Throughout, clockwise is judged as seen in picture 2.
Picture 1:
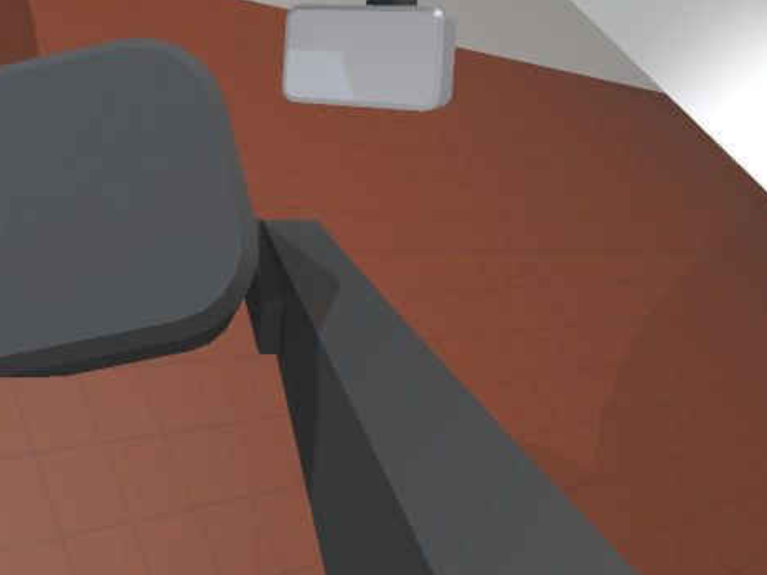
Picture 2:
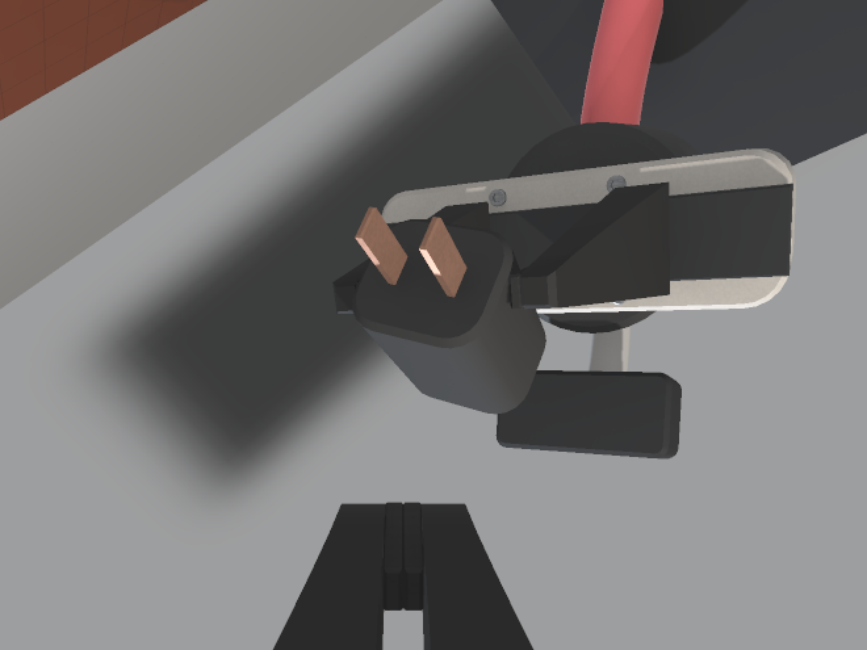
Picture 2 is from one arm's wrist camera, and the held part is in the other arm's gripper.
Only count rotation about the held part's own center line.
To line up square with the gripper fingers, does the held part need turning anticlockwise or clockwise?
anticlockwise

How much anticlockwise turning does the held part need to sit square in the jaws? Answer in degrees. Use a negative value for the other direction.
11

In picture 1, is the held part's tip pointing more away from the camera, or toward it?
away
